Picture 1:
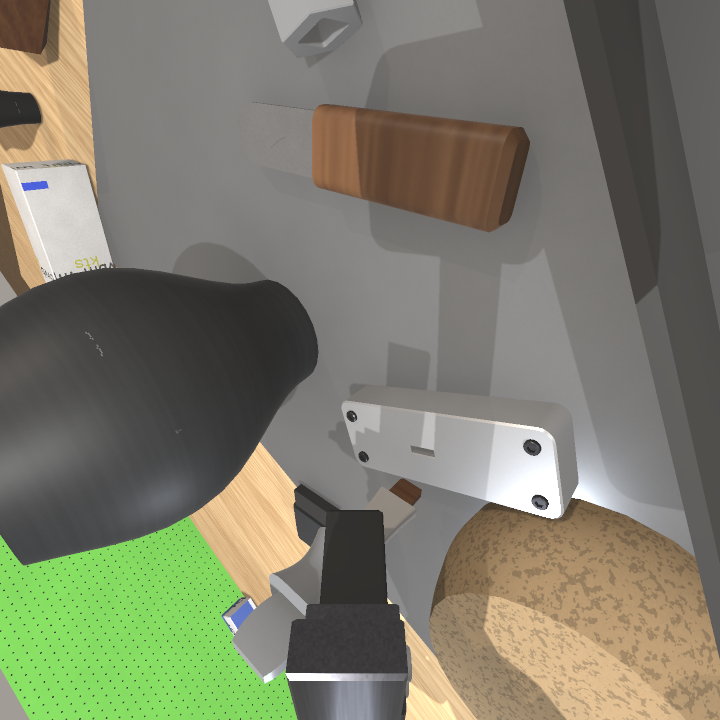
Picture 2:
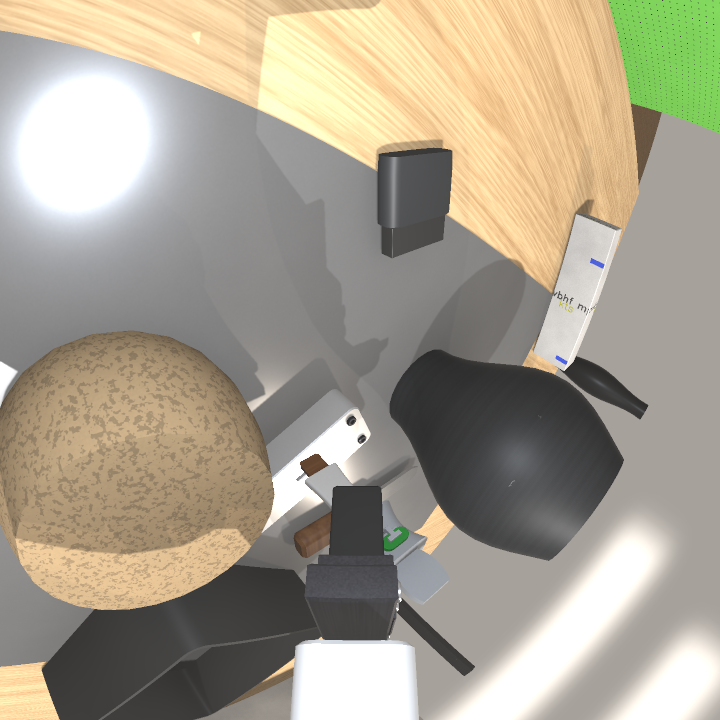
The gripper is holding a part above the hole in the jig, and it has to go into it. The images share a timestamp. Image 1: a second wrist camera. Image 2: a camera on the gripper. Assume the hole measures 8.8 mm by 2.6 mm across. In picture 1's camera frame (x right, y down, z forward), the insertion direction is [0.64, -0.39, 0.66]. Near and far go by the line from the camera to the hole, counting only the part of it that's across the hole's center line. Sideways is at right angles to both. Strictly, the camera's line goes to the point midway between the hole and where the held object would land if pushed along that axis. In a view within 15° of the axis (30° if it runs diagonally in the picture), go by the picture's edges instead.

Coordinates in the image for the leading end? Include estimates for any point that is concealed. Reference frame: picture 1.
(412, 485)
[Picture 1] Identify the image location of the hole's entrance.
(421, 451)
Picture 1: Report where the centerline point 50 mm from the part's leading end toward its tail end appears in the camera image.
(301, 604)
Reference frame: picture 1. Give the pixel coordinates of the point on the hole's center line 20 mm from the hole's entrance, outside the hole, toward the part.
(383, 489)
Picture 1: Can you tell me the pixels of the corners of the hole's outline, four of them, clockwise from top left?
(409, 445), (432, 450), (434, 458), (411, 452)
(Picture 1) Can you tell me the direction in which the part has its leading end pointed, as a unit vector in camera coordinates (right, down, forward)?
[0.64, -0.39, 0.66]
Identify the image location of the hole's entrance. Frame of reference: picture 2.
(306, 473)
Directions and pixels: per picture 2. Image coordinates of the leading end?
(307, 459)
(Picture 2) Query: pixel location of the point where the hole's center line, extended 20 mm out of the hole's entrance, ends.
(336, 507)
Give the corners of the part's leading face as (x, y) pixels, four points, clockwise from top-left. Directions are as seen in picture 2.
(299, 462), (315, 453), (315, 456), (300, 464)
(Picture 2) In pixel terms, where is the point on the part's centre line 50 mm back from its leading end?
(400, 557)
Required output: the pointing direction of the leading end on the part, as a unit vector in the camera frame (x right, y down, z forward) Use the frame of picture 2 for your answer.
[-0.64, -0.49, 0.60]
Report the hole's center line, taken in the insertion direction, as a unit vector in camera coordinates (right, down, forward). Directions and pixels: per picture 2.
[-0.64, -0.49, 0.60]
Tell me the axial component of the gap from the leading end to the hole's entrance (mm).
3.1 mm
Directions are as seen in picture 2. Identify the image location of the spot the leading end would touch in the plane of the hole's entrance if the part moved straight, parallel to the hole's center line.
(303, 453)
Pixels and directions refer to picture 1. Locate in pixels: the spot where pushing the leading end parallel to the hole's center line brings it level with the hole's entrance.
(417, 480)
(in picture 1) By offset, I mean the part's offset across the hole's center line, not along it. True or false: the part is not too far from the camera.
False
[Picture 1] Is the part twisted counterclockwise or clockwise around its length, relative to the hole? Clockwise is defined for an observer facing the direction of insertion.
Clockwise
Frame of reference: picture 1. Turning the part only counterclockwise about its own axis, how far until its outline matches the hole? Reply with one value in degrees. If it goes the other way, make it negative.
22
